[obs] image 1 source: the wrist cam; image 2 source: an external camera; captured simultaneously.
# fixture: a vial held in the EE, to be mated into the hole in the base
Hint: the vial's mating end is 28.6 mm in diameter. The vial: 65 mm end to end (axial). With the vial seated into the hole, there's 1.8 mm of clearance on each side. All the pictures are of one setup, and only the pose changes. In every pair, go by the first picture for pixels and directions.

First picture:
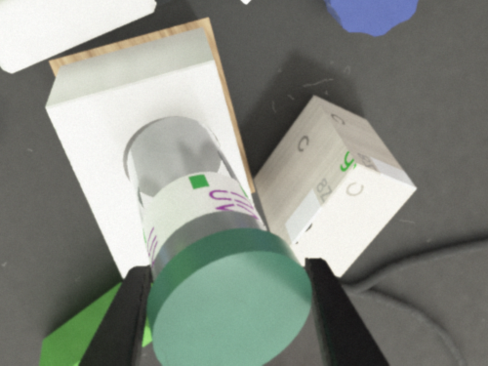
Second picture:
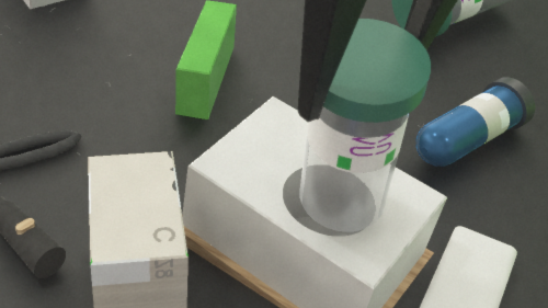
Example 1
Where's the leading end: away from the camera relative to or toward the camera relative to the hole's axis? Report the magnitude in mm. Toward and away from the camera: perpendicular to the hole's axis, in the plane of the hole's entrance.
toward, 4.8 mm
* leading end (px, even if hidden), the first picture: (173, 156)
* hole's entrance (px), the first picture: (173, 159)
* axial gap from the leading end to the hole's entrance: 5.4 mm

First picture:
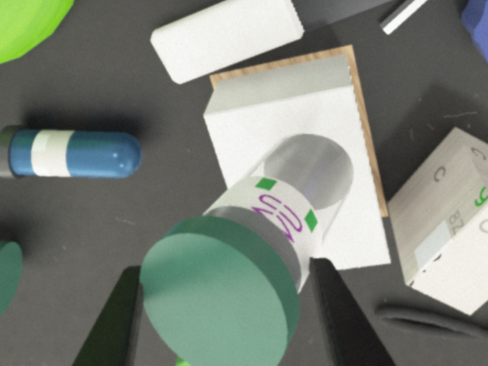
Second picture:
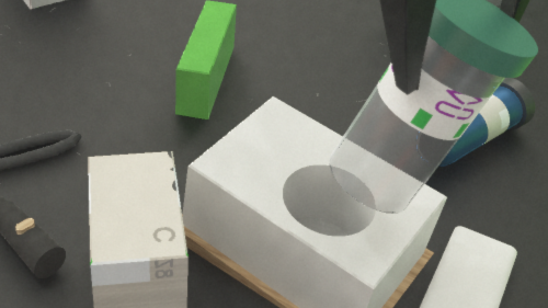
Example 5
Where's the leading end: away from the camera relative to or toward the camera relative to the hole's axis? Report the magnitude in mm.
toward, 12.0 mm
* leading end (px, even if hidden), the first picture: (307, 174)
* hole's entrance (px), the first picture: (308, 173)
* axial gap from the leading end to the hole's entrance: 19.3 mm

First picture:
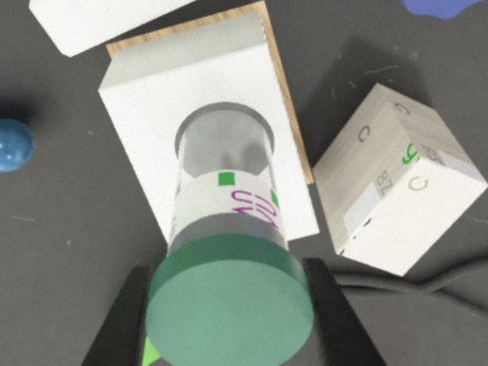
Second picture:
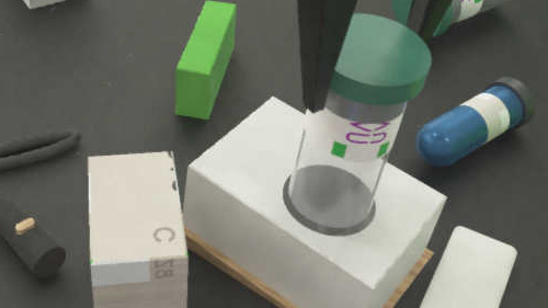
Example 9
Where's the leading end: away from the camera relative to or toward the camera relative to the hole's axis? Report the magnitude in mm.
0.0 mm
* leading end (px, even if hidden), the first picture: (224, 147)
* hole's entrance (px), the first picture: (224, 146)
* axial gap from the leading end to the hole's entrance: 1.1 mm
